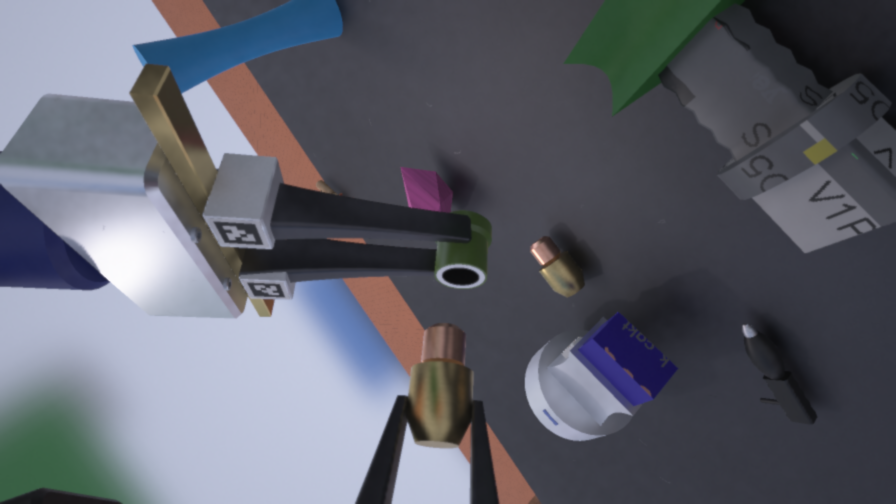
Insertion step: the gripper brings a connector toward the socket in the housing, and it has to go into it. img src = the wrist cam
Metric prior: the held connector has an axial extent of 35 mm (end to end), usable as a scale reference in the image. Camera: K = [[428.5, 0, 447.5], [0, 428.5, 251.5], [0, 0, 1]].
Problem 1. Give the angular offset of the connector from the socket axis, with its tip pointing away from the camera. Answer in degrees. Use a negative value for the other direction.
0
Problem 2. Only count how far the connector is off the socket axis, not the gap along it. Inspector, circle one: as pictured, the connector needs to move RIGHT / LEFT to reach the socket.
Right
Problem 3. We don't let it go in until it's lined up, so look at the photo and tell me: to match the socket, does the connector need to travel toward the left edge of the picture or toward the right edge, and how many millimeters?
Toward the right edge, 4 mm
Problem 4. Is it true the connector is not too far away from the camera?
Yes
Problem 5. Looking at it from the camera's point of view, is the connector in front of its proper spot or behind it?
front
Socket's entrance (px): [460, 276]
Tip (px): [445, 328]
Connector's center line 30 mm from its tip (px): [438, 426]
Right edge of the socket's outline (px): [479, 278]
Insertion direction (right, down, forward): [0.07, -0.84, 0.53]
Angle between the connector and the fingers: 34 degrees
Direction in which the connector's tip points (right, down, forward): [0.07, -0.84, 0.53]
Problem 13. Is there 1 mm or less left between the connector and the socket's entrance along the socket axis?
No
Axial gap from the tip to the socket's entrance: 25 mm
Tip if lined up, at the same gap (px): [456, 340]
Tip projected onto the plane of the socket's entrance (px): [450, 262]
